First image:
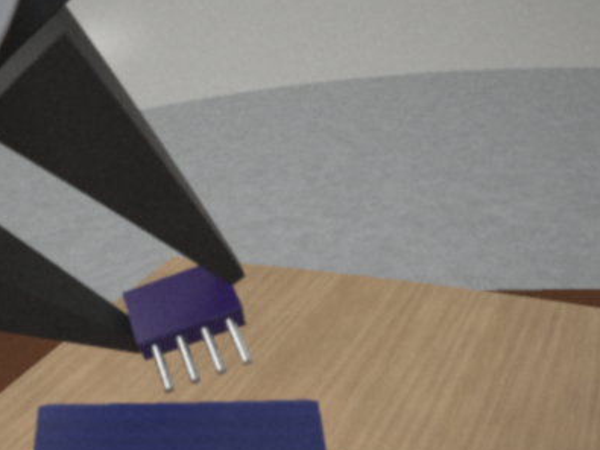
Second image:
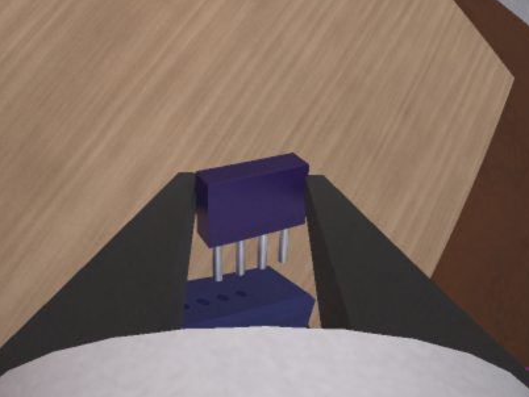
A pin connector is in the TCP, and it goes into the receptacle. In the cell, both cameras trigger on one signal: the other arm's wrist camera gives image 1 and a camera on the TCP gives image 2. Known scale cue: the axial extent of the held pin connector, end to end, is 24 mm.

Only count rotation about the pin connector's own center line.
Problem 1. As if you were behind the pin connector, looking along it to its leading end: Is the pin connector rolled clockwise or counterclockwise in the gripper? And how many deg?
27° counterclockwise

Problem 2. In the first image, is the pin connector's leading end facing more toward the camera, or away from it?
toward

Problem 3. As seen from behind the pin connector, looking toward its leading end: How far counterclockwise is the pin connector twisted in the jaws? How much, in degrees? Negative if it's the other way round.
27
